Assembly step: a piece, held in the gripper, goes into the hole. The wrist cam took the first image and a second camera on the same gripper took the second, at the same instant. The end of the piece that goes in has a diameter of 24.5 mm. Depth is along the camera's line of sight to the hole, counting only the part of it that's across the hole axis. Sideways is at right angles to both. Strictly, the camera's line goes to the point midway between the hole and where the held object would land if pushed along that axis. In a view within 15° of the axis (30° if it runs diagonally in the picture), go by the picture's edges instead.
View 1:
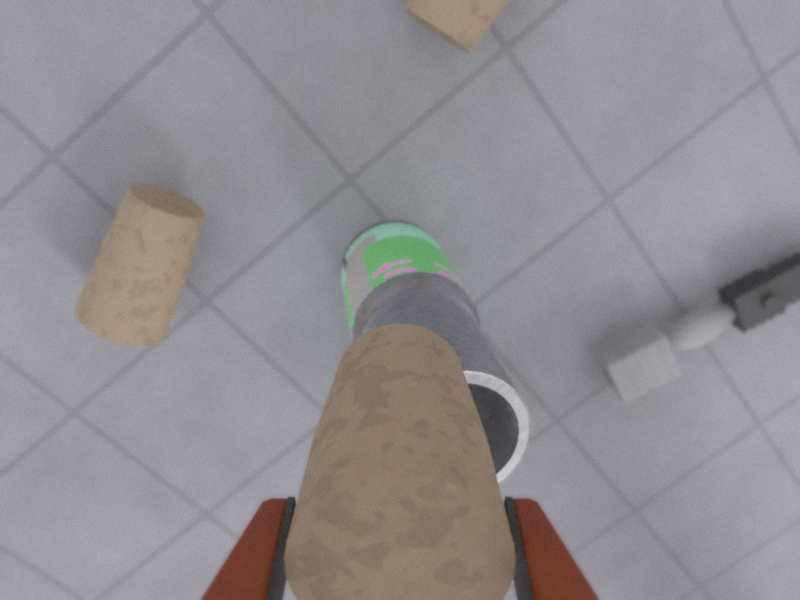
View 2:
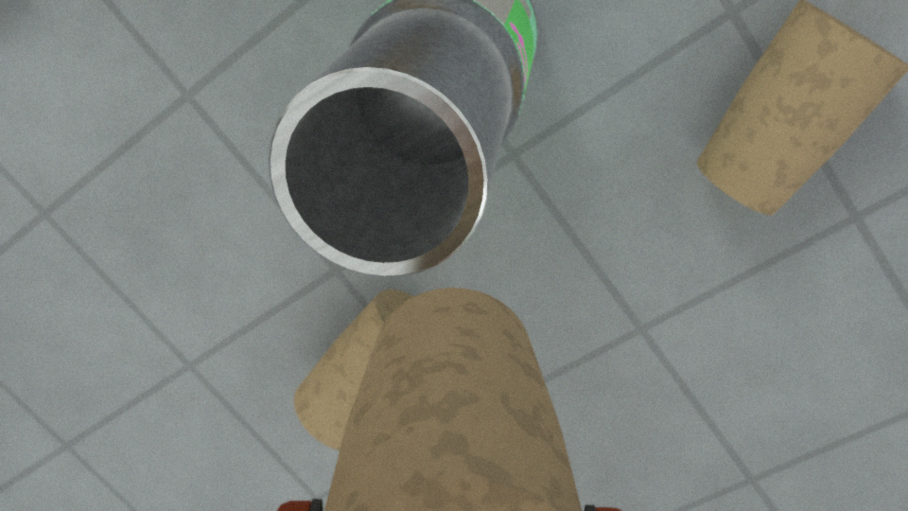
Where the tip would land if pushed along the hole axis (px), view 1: (391, 351)

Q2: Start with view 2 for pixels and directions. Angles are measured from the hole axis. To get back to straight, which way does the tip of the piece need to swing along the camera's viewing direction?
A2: Toward the camera
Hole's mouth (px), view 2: (375, 179)

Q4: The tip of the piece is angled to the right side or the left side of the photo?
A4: It is angled to the left side.

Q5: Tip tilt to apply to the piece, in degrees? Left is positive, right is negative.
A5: -7.0°
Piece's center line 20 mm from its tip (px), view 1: (400, 455)
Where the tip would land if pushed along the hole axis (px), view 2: (463, 318)
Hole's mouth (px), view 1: (456, 439)
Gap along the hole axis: 10.2 mm
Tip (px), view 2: (453, 357)
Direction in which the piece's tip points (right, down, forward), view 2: [0.00, -0.42, 0.91]
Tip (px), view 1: (400, 379)
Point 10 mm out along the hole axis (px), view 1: (468, 471)

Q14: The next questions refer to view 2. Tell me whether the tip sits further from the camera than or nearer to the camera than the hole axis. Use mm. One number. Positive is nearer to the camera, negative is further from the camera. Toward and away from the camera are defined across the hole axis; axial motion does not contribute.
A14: -15.1

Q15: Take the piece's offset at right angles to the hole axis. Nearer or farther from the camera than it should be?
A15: farther
